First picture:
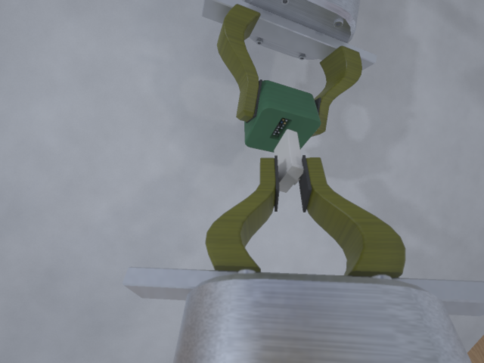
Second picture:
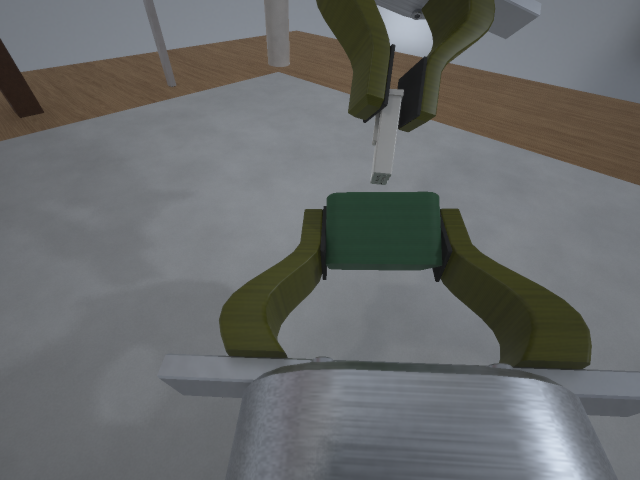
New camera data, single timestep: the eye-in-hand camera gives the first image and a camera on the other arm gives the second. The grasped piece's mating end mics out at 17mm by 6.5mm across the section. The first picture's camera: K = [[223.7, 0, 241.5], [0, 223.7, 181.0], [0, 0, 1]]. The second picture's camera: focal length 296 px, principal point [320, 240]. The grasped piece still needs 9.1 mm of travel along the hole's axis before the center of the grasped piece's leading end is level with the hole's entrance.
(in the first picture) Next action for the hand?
Tilt the grasped piece's rear end 2° to the right and 10° further from the camera, pivoting on its tip. Shift the grasped piece 1.6 mm to the left and 1.3 mm nearer to the camera. Then guide it straight in.
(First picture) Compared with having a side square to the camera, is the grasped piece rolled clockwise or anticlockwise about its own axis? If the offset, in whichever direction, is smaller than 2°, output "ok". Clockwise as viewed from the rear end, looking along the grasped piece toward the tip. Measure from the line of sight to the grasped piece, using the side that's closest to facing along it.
clockwise
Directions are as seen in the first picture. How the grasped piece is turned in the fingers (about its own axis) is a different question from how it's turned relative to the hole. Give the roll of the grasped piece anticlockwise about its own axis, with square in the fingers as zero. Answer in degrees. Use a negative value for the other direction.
-23
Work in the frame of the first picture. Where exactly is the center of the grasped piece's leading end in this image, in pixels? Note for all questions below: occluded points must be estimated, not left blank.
[285, 141]
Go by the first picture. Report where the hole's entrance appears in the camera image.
[280, 129]
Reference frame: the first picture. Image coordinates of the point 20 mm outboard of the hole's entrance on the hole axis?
[284, 155]
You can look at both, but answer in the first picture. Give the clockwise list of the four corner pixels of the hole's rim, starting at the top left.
[282, 117], [292, 120], [279, 140], [269, 137]
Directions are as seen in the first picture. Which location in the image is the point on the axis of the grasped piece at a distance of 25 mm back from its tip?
[288, 173]
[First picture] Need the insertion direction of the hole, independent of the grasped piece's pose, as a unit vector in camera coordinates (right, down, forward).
[-0.02, -0.84, 0.54]
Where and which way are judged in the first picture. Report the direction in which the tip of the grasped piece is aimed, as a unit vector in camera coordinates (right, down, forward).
[0.06, -0.75, 0.66]
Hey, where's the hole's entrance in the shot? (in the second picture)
[385, 202]
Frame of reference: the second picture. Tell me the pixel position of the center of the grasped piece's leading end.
[380, 179]
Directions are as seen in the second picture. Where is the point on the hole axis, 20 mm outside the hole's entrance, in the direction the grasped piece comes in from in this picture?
[385, 152]
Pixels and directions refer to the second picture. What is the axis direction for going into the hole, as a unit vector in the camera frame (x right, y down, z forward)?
[-0.02, 0.99, -0.16]
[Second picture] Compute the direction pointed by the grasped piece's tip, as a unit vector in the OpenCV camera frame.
[-0.13, 0.99, -0.02]
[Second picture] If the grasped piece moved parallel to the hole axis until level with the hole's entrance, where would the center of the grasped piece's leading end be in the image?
[380, 202]
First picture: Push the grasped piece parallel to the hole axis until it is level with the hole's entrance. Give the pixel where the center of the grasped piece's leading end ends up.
[283, 130]
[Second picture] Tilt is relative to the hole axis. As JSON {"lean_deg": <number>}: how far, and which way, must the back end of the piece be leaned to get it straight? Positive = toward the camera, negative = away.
{"lean_deg": -6}
